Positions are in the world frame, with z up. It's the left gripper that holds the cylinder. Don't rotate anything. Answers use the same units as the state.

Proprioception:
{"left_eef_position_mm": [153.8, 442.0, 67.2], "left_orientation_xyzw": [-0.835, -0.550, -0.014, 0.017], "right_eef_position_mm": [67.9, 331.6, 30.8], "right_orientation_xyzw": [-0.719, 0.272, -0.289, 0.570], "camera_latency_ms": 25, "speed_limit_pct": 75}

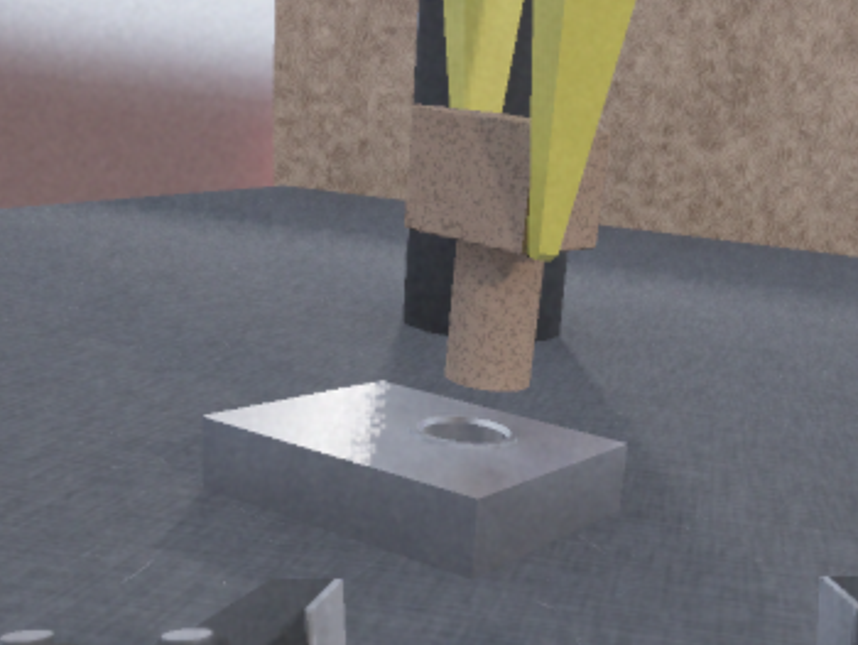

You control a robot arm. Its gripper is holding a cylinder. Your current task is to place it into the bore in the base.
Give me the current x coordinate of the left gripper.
153.8
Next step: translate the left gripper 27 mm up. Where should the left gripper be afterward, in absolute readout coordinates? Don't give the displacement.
[153.8, 442.0, 94.2]
